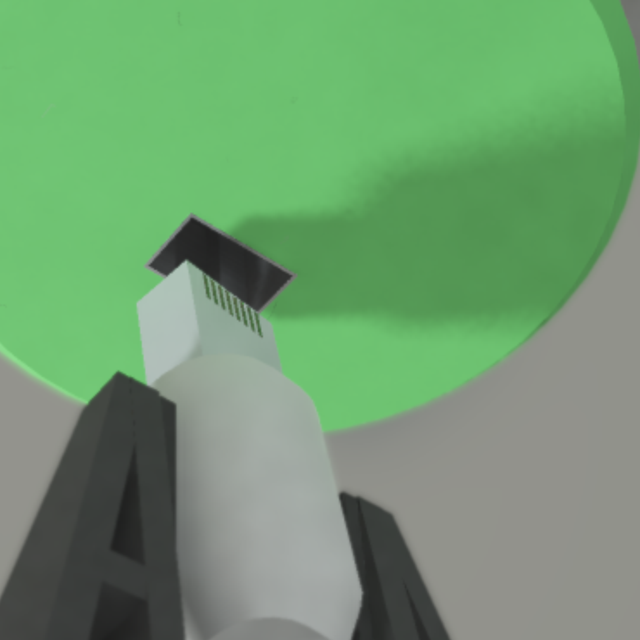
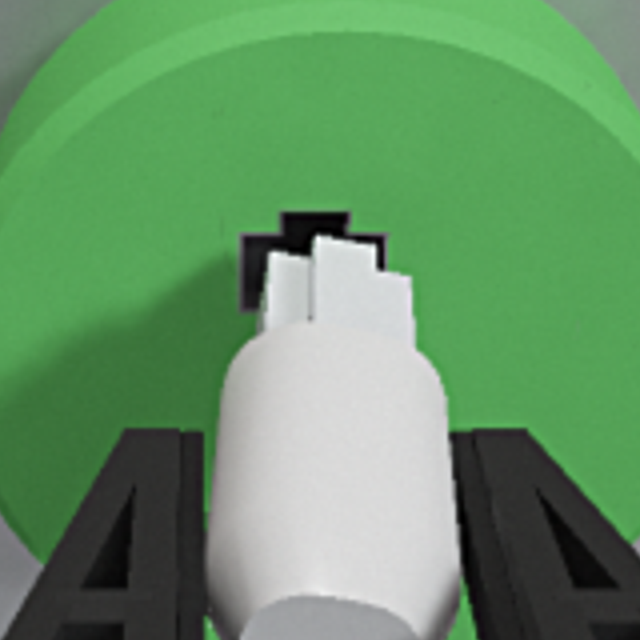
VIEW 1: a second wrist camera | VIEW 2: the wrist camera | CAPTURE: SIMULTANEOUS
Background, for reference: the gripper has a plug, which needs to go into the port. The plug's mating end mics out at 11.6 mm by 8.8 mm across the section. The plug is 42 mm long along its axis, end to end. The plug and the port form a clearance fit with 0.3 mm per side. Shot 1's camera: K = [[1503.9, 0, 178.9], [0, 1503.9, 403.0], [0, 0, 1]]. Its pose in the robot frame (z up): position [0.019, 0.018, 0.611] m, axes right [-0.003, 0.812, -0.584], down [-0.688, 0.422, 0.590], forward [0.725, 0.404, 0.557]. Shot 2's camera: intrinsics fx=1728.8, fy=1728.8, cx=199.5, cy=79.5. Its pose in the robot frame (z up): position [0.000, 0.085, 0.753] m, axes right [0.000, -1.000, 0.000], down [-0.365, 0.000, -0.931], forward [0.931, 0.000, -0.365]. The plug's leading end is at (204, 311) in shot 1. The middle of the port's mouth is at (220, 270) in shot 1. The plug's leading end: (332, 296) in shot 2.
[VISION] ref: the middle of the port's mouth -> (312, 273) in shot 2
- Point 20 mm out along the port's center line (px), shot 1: (225, 412)
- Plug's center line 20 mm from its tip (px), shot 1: (231, 460)
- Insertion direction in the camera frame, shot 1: [0.00, -0.69, 0.73]
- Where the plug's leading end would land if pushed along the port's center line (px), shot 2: (327, 262)
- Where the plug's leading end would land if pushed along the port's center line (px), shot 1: (203, 271)
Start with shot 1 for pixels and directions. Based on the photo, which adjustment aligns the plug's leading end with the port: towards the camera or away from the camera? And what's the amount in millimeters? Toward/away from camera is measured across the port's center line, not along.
0.0 mm
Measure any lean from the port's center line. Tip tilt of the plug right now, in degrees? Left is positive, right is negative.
+6°
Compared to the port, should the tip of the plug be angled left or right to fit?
Right.
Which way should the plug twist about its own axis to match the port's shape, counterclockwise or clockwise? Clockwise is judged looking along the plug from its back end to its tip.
Counterclockwise
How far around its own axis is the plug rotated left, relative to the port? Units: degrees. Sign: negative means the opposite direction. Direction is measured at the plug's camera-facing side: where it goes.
-9
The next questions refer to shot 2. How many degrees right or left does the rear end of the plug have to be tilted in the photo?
5° right.
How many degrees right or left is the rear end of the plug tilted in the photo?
5° left.
